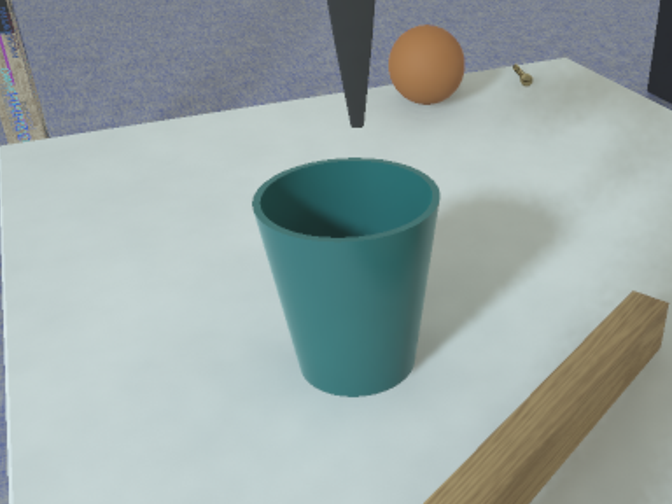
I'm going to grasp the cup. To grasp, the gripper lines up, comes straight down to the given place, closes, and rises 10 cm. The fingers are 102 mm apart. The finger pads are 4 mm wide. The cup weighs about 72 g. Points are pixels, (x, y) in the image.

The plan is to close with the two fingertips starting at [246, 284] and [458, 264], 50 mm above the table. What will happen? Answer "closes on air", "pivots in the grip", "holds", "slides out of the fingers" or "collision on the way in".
holds
